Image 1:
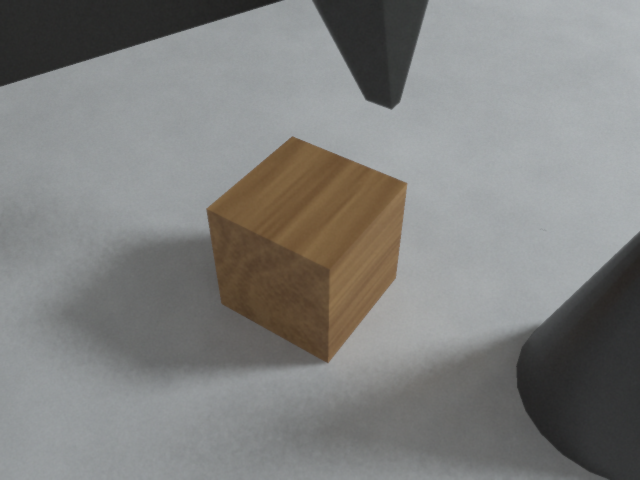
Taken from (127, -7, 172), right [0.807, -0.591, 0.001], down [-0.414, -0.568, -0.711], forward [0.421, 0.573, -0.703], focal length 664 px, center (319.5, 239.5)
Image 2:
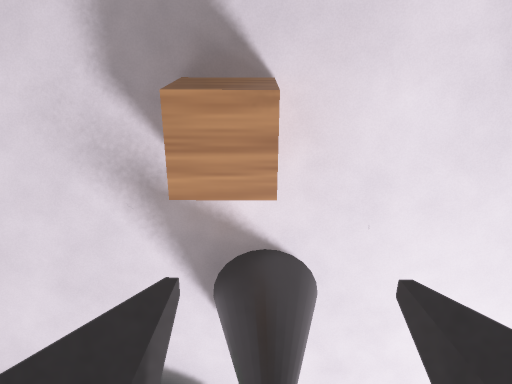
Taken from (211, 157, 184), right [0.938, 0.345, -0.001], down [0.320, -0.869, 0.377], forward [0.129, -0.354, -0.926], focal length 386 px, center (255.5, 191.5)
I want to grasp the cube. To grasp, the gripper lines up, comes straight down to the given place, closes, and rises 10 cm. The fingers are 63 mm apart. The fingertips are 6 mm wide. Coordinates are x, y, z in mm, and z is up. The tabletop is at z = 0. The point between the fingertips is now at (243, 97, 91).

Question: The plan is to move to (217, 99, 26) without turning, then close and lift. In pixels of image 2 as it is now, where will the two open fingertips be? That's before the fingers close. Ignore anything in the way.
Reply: (149, 174) and (295, 176)

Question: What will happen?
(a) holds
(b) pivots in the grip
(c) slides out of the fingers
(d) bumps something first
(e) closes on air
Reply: a
